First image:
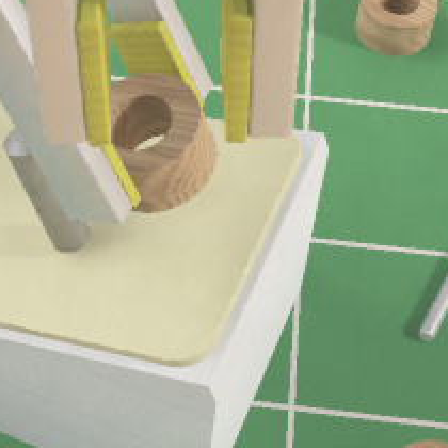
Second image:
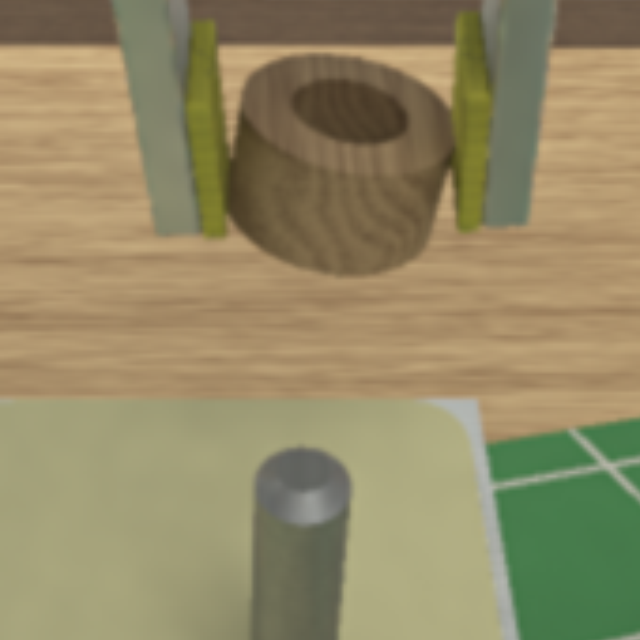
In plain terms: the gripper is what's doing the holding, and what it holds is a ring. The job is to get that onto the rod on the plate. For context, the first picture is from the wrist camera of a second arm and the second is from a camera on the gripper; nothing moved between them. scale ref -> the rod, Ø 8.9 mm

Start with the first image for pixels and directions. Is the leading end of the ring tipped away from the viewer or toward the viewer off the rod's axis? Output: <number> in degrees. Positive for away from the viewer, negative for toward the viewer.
8.0
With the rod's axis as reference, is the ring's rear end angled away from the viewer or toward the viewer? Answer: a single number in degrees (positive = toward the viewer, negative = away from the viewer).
8.0
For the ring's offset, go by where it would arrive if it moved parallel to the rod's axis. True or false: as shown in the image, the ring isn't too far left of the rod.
True
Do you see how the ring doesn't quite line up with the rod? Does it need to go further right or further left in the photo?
It needs to go further left.
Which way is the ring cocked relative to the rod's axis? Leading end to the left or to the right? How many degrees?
2.8° right
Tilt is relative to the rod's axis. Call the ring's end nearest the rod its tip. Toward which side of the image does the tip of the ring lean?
Right
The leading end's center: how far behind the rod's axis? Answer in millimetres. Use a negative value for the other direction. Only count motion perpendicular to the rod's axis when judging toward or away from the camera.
-26.1
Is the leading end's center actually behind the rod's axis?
No
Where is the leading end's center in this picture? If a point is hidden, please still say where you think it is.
x=158, y=162
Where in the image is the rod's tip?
x=20, y=133
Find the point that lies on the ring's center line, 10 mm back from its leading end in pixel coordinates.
x=143, y=131
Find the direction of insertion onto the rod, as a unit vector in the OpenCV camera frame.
[0.28, 0.70, 0.65]
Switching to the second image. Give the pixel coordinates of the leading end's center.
x=328, y=210
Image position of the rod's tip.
x=303, y=470
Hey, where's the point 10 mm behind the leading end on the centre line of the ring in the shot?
x=345, y=133
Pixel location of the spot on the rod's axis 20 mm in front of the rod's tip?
x=312, y=309
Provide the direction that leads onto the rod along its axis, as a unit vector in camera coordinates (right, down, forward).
[-0.04, 0.77, 0.63]
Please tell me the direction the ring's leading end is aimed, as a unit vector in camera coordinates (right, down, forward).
[-0.17, 0.80, 0.57]
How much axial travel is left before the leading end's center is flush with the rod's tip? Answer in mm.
1.8 mm
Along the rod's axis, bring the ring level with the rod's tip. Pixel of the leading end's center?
x=327, y=223
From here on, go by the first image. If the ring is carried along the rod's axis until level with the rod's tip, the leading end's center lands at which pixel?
x=161, y=168
